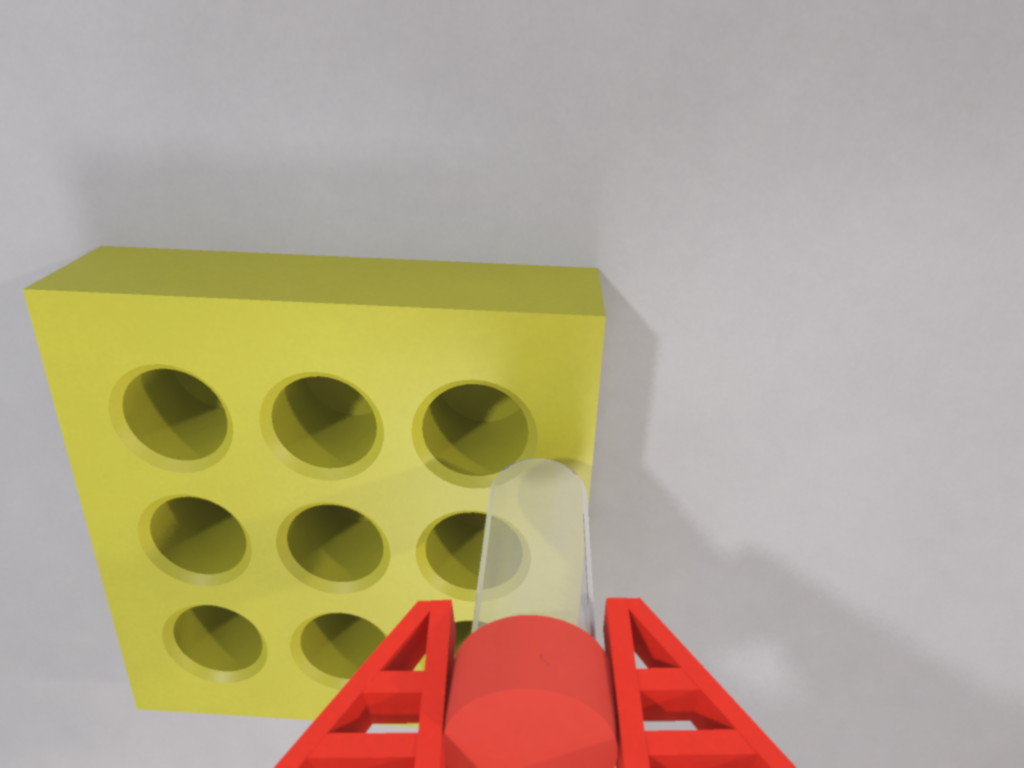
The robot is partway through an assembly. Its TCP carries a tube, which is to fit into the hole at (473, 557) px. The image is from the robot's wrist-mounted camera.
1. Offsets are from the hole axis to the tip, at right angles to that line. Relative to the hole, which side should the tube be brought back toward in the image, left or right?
Left

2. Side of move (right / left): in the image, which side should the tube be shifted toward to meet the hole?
Left

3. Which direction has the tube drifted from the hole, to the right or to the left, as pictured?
It has drifted to the right.

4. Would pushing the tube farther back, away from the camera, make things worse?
No
